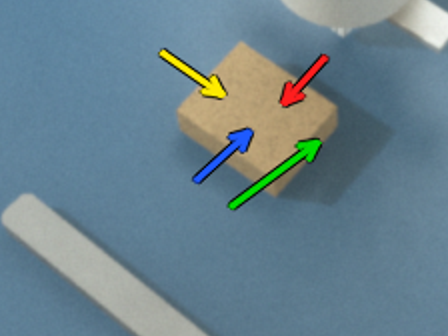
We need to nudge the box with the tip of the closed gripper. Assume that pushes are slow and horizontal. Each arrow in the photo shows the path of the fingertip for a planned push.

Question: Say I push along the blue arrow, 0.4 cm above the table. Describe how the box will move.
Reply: It slides along with almost no turn.
